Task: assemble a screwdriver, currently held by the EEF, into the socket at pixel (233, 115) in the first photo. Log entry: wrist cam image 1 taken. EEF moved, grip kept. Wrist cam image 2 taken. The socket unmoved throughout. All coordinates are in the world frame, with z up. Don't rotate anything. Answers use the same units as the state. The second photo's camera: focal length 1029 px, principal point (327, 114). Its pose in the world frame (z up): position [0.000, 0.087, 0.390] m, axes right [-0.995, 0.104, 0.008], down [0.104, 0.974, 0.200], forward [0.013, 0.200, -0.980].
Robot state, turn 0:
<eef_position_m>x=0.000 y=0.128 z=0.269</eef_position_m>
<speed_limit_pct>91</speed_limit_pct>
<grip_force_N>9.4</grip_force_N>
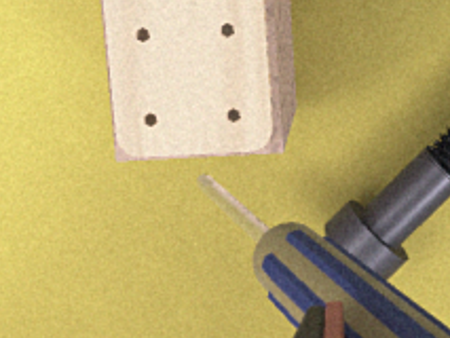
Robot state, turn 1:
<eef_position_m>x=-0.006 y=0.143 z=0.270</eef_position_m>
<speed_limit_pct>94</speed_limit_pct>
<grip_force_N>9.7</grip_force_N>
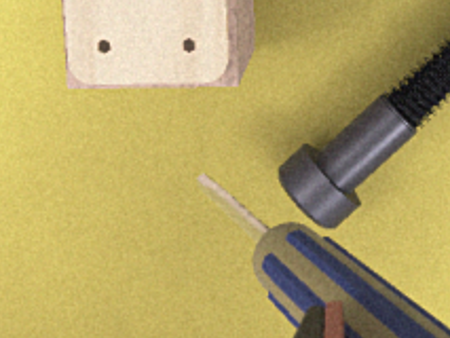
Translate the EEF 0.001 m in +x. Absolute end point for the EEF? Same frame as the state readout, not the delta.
x=-0.005 y=0.143 z=0.270
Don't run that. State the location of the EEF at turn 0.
x=0.000 y=0.128 z=0.269
